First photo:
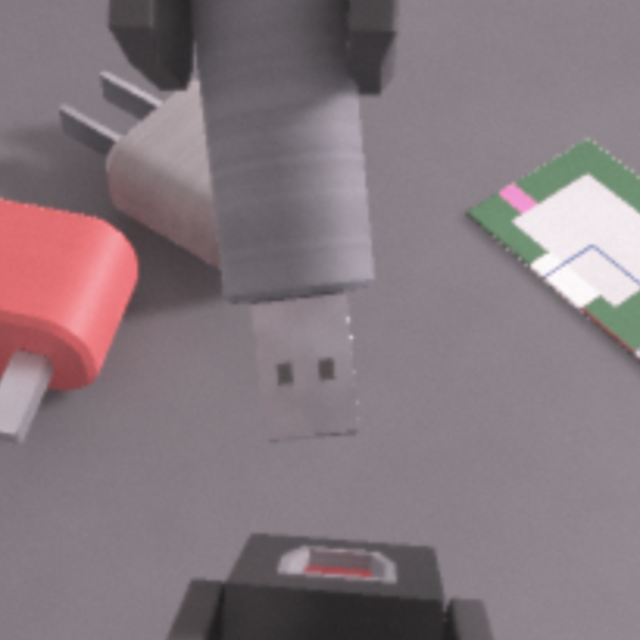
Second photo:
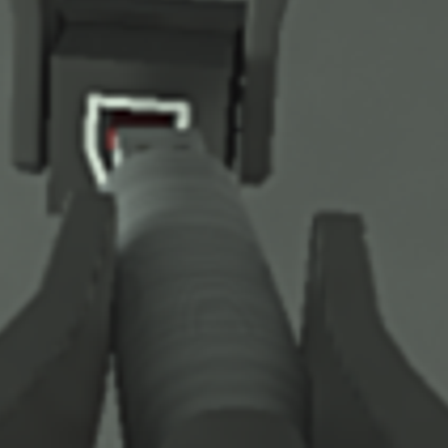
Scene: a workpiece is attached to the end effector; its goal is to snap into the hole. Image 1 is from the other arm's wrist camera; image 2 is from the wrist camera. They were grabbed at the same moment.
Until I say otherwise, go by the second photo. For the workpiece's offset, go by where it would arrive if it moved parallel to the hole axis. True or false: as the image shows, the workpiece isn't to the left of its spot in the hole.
True

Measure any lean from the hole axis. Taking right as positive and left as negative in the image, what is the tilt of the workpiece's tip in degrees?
-9°

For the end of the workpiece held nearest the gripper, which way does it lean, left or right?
right

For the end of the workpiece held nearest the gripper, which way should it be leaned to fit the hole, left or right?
left

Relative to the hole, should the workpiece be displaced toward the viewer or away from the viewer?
Away from the viewer
